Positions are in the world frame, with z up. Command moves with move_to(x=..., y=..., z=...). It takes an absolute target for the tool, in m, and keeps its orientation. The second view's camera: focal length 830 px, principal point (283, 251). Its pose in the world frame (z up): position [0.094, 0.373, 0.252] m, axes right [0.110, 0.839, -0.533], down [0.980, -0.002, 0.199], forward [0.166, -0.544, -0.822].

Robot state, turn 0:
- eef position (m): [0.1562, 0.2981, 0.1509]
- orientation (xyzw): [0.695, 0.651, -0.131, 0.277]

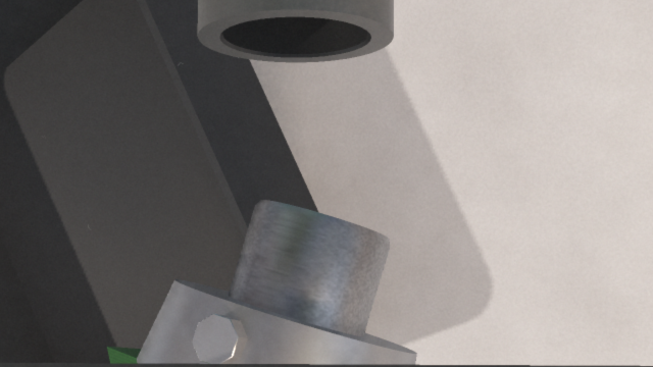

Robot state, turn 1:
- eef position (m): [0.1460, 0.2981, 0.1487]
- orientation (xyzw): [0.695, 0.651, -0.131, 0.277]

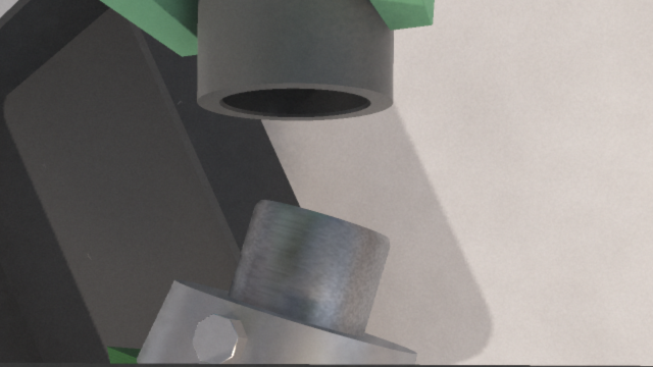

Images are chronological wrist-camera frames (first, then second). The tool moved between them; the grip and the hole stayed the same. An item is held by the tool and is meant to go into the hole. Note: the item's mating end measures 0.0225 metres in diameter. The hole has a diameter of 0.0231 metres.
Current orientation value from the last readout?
[0.695, 0.651, -0.131, 0.277]
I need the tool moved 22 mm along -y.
move_to(x=0.1460, y=0.2761, z=0.1487)
